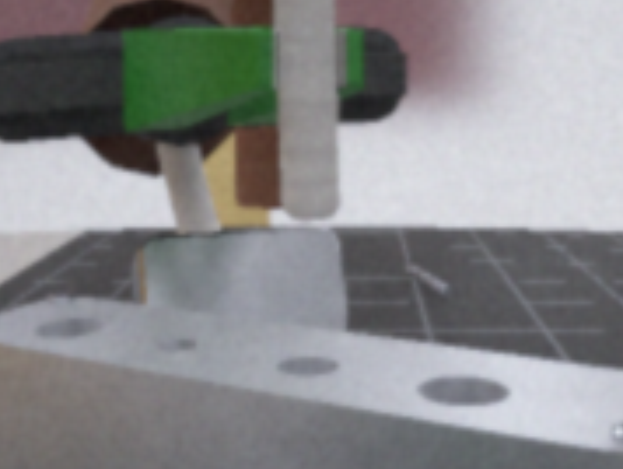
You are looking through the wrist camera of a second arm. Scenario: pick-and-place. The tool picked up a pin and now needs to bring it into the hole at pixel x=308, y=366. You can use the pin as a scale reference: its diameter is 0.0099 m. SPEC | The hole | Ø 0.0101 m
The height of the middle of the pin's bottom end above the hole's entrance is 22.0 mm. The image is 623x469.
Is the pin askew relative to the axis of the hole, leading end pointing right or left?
Right
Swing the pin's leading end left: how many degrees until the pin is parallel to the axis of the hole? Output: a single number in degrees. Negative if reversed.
2.8
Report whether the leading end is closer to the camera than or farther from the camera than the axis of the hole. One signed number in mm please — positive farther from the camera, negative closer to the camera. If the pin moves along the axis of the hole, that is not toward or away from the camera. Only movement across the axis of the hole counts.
13.6
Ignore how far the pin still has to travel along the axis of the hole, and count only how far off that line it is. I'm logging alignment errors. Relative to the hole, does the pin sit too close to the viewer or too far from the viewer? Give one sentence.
It sits too far from the viewer.
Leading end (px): (312, 218)
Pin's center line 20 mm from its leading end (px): (307, 101)
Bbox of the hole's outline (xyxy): [277, 356, 338, 375]
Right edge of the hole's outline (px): (339, 365)
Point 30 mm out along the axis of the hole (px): (306, 180)
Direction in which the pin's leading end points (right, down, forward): [0.02, 0.95, 0.31]
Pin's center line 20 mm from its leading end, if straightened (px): (313, 101)
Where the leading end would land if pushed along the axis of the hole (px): (313, 342)
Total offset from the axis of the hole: 13.6 mm
